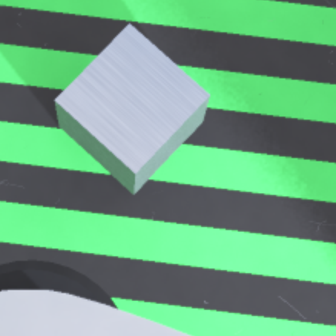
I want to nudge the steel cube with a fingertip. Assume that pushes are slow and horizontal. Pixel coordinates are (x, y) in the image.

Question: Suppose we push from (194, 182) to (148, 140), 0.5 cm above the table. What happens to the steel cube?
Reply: It slides along with almost no turn.
